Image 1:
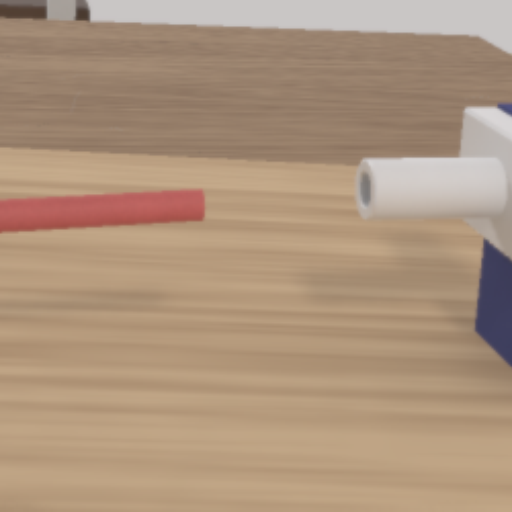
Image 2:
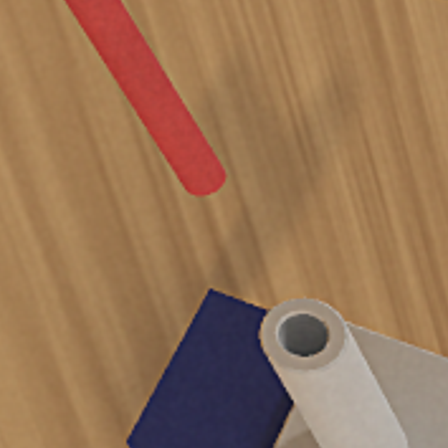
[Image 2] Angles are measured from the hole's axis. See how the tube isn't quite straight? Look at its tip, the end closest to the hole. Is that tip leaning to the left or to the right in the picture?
Right

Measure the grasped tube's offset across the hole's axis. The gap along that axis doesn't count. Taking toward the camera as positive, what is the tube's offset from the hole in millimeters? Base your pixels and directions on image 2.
-2.4 mm

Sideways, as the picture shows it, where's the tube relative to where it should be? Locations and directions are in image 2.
Too far left

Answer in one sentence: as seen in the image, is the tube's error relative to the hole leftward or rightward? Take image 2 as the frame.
Its error is leftward.
